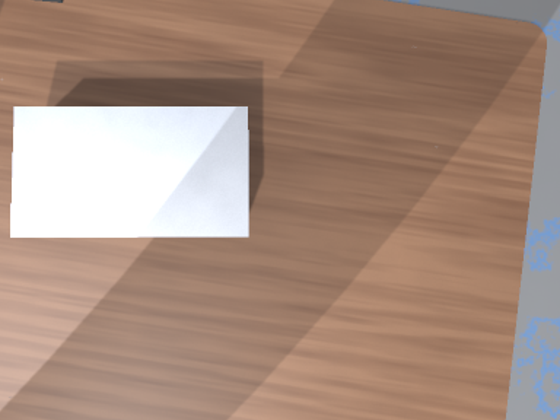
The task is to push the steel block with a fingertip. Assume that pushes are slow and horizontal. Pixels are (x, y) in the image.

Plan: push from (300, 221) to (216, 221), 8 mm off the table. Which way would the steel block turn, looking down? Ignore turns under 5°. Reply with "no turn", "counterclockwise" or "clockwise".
clockwise

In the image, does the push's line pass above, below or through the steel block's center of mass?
Below it

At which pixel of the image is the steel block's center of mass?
(137, 171)

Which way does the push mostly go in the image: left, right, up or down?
left
